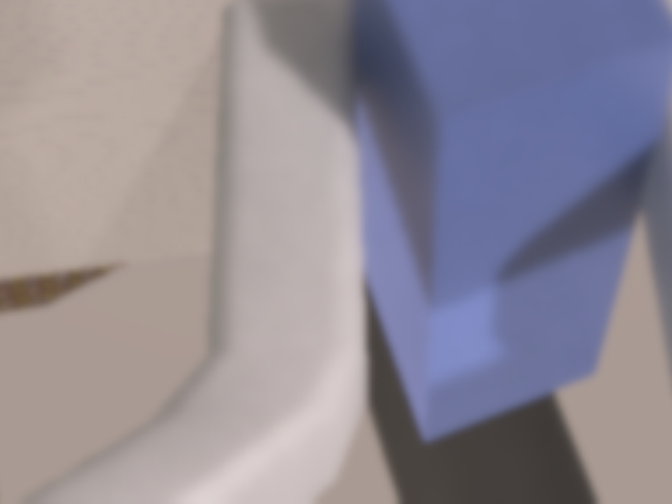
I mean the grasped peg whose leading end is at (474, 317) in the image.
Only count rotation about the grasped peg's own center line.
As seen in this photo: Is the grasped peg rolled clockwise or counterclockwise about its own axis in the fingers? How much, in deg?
17.9 degrees counterclockwise
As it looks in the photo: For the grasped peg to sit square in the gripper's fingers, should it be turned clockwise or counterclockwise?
Clockwise
